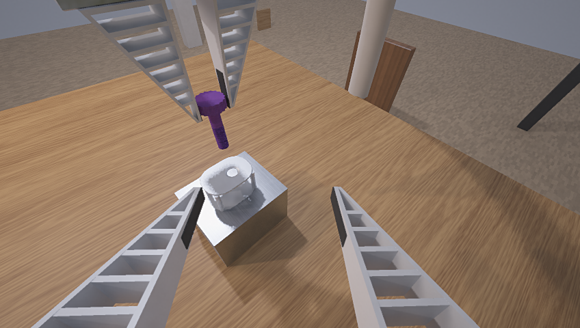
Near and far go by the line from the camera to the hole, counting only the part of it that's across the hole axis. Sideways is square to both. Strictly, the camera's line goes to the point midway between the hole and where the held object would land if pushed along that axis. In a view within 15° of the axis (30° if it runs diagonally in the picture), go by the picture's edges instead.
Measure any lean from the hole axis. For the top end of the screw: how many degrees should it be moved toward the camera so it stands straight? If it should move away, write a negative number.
+3°
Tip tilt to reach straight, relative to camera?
3° away from the camera.
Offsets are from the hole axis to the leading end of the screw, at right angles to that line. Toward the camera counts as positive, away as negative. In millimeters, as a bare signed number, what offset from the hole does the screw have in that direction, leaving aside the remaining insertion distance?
-2.6
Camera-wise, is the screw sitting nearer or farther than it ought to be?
farther
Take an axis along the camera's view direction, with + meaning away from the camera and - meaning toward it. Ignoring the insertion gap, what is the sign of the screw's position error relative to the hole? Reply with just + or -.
+
